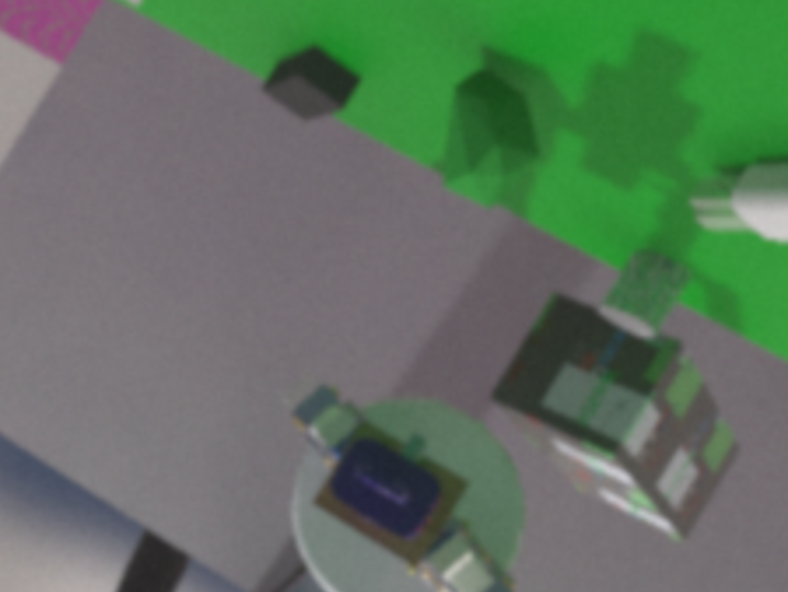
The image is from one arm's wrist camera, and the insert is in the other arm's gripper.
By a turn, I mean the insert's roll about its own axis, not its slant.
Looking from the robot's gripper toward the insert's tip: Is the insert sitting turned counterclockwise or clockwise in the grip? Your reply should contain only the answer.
clockwise
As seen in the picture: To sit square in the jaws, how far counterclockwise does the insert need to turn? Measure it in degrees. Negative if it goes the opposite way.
-18
